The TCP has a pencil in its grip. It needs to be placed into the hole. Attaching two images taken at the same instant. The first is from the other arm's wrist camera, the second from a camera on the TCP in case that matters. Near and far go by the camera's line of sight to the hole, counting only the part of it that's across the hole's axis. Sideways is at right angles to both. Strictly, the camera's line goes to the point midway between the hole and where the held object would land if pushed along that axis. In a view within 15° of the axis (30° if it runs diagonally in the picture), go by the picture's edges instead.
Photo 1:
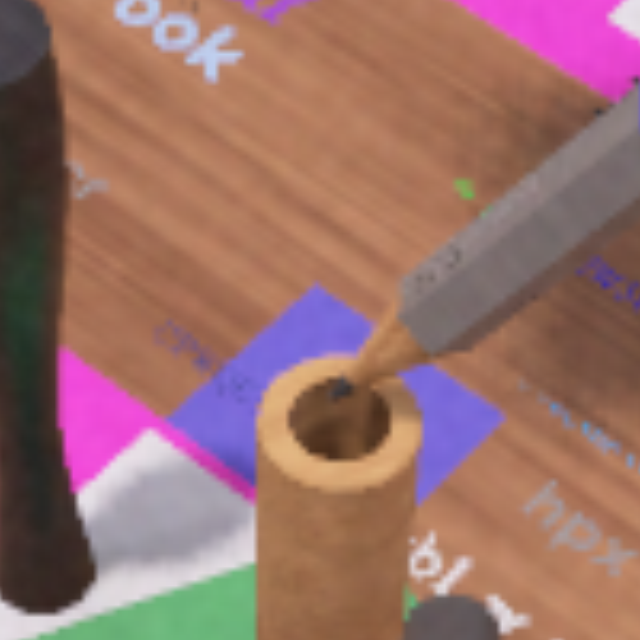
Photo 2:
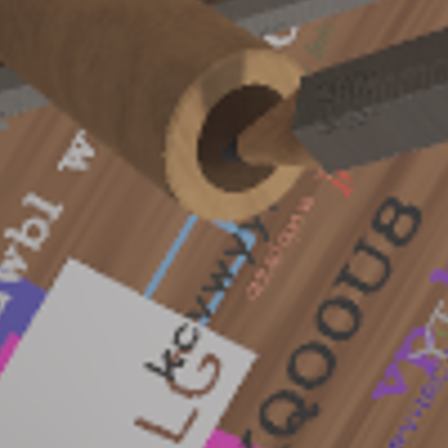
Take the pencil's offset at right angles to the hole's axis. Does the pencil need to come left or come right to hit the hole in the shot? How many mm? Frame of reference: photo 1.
Right, 0.8 mm

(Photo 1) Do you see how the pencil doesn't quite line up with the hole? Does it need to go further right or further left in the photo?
It needs to go further right.

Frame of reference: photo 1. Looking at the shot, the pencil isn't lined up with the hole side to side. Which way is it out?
Left

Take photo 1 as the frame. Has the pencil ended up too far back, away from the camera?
Yes

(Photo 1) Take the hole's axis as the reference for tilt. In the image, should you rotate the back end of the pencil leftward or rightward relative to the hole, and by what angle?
Leftward, 32°

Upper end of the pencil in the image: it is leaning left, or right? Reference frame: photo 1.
right

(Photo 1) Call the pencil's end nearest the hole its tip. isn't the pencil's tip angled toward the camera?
no

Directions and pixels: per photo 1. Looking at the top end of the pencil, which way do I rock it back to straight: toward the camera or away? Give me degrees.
Away from the camera, 4°
